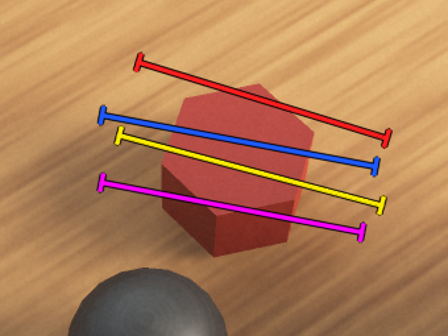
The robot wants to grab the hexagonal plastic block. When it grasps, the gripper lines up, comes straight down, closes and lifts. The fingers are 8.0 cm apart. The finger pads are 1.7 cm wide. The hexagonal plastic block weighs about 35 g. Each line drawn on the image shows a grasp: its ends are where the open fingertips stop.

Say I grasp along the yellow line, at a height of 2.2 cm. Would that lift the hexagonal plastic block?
Yes
